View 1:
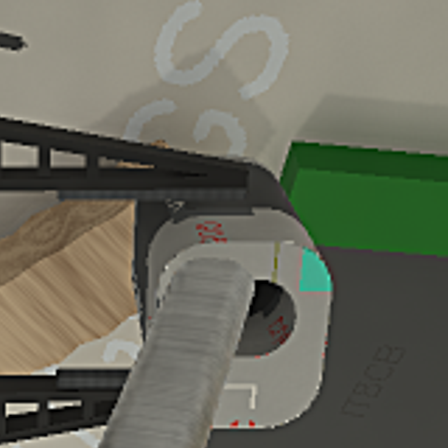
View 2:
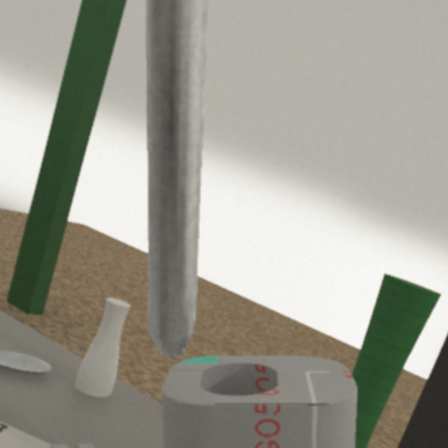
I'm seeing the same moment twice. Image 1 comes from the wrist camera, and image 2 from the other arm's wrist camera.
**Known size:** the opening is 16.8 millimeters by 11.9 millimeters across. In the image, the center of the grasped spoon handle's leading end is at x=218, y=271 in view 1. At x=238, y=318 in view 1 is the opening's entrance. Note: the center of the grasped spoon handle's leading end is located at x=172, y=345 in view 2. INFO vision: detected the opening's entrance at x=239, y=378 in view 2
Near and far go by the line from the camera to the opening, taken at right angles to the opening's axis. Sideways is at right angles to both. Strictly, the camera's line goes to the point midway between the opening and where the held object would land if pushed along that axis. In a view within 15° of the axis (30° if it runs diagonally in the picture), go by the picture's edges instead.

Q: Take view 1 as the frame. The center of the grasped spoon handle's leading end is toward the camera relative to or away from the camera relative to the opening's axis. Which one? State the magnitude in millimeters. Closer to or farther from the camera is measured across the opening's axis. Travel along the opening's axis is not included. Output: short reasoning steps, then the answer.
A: View 1: leading end at x=218, y=271, opening at x=238, y=318
View 2: leading end at x=172, y=345, opening at x=239, y=378
Let g be the gap along the axis, d the offset away from view 1's camera, and s the offset to the right in view 1
s ≈ -0.4 mm
In view 1 it looks -7.0 mm out along the axis: 0.41 g + 0.91 d = -7.0
In view 2 it looks 4.9 mm out along the axis: 0.95 g + 0.1 d + 0.28 s = 4.9
Solving: g = 6.4 mm, d = -10.6 mm
Answer: toward, 10.6 mm

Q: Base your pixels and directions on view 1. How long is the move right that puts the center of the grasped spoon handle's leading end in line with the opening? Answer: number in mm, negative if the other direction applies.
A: 0.4

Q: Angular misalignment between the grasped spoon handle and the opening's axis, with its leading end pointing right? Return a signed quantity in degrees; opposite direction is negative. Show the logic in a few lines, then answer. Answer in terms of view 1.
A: Leading end at x=218, y=271
30 mm back along its center line: x=177, y=379
If it were straight, that would be at x=250, y=363
The difference has a component of 74.0 px left
At about 8.65 px/mm, that's 74.0 / 8.65 = 8.6 mm
Its back end leans asin(8.6 / 30) = 17° that way, so its leading end points right
Answer: 17

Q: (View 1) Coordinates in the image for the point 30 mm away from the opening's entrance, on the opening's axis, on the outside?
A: x=271, y=412

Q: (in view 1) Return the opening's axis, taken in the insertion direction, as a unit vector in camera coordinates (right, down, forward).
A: [-0.02, -0.50, 0.86]

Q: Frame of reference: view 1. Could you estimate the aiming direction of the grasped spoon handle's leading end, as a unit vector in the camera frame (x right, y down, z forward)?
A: [0.26, -0.56, 0.79]

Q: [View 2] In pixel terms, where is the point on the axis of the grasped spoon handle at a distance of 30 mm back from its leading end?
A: x=175, y=133

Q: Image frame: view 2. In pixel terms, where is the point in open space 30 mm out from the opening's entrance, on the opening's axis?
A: x=237, y=178

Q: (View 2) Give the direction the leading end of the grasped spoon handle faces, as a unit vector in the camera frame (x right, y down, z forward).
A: [-0.09, 0.85, 0.53]

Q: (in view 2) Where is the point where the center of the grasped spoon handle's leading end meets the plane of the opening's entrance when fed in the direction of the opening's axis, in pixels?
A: x=174, y=386

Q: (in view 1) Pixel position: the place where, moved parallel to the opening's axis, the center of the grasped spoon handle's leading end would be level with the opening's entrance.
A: x=212, y=254
